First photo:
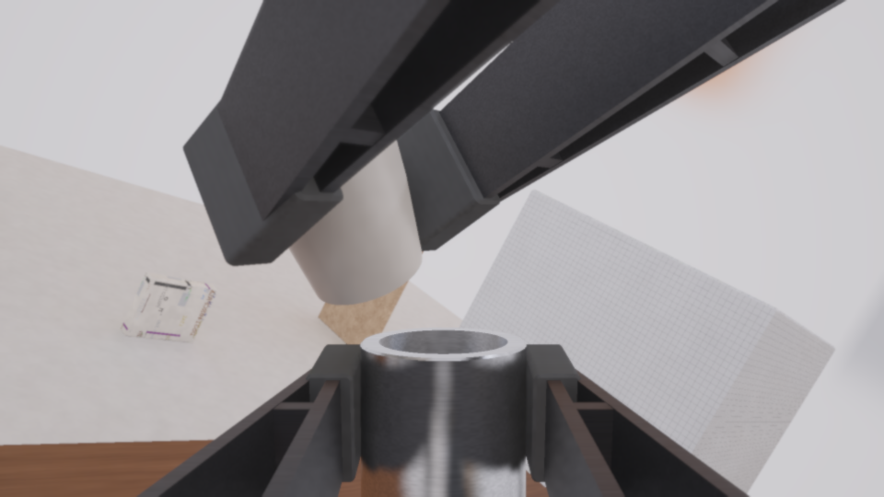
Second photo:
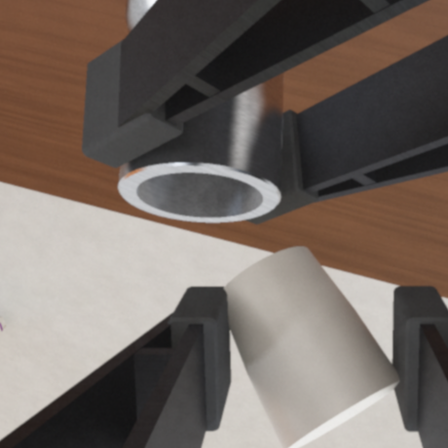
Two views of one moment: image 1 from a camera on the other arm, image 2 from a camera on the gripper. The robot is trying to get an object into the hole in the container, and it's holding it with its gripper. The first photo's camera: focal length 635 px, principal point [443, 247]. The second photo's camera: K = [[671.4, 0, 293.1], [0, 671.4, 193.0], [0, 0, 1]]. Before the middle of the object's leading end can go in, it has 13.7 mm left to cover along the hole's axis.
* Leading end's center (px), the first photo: [368, 271]
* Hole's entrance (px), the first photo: [443, 340]
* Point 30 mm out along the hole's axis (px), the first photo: [443, 182]
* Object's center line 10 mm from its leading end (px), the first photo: [350, 223]
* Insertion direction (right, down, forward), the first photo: [0.00, 1.00, 0.04]
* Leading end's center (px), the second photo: [264, 276]
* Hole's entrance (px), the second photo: [200, 197]
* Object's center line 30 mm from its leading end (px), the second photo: [343, 415]
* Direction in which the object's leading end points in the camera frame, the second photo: [-0.49, -0.79, 0.37]
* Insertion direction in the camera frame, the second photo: [0.02, -0.93, 0.36]
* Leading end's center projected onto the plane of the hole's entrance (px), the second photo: [266, 210]
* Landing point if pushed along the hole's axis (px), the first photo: [369, 346]
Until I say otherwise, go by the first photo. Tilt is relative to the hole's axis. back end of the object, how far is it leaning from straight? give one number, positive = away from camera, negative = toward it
-26°
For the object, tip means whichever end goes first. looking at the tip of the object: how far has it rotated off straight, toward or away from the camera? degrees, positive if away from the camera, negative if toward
+26°
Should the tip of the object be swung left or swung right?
It should be swung left.
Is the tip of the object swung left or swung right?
It's swung right.
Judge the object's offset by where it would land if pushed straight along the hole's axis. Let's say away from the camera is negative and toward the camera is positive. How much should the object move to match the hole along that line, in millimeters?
-4.8 mm
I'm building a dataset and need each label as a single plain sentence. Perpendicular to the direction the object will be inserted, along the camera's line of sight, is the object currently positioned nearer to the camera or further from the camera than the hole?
It is positioned nearer to the camera.
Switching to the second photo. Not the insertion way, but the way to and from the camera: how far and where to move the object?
5.9 mm closer to the camera
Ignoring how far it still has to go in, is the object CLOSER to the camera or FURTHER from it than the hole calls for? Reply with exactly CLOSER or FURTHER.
FURTHER
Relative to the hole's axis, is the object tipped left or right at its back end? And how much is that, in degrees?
Right, 30°
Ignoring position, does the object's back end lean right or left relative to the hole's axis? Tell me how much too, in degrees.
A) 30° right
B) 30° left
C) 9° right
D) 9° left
A
